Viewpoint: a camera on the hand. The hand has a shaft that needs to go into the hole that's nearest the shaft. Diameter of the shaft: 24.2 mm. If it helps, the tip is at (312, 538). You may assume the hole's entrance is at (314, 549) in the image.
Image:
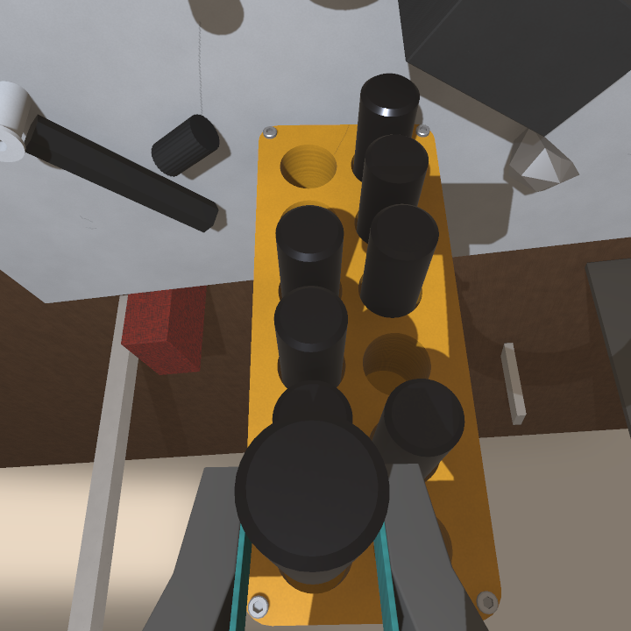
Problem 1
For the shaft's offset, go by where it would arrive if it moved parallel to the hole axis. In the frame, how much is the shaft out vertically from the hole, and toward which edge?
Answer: 0.8 mm, toward the top edge
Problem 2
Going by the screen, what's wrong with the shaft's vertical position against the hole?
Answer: It's high
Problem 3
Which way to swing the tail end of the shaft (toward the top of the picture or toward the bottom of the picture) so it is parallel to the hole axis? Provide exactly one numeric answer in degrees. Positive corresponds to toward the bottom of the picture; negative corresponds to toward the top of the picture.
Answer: 0
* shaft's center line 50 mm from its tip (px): (312, 515)
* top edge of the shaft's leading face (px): (312, 502)
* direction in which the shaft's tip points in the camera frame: [0.00, 0.45, 0.89]
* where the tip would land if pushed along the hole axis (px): (312, 547)
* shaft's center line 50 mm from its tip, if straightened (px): (312, 515)
